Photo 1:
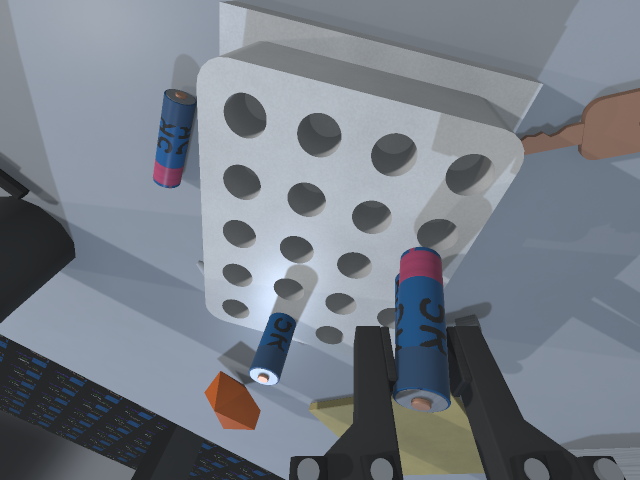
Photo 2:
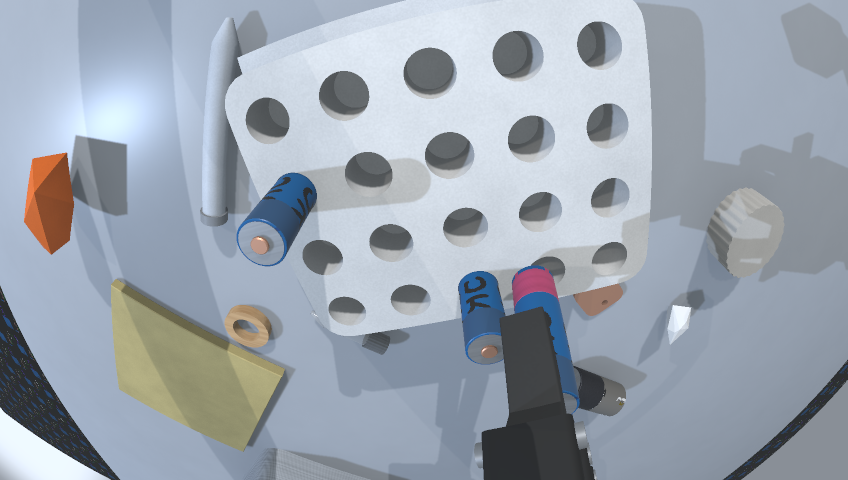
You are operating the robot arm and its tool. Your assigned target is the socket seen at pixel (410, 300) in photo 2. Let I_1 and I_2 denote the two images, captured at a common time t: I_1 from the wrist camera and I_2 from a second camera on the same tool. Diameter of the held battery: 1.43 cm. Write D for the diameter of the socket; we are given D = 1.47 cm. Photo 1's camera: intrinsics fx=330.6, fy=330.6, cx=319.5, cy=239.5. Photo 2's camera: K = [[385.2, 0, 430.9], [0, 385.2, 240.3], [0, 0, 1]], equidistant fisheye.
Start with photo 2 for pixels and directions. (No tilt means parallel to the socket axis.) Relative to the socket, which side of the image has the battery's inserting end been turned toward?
Right
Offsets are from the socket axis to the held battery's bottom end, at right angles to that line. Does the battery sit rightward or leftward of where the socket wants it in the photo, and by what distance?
Rightward, 43.2 mm
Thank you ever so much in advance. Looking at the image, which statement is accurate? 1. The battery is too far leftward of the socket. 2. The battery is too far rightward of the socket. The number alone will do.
2
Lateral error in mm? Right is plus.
43.2 mm
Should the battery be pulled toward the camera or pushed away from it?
pushed
